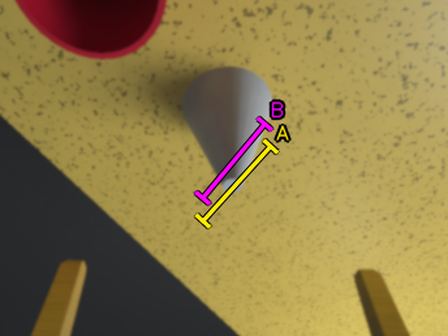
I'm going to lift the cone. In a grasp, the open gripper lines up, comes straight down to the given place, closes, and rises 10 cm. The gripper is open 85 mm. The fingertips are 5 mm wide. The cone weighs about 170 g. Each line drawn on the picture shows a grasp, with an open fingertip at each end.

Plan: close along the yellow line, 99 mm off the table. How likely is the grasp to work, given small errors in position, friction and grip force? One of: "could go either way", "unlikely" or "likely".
unlikely
